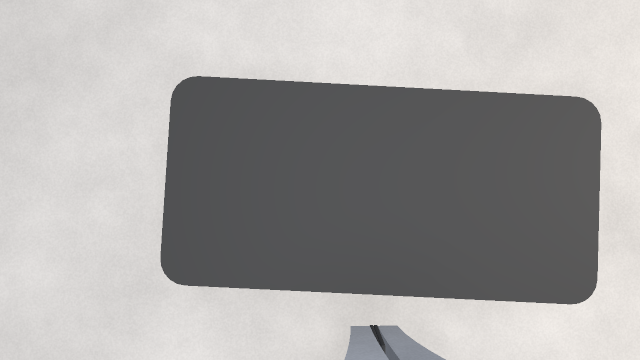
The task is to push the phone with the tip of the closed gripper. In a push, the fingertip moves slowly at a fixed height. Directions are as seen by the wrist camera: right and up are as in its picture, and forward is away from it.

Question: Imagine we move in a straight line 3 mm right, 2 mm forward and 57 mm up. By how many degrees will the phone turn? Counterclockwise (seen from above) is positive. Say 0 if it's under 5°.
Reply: 0
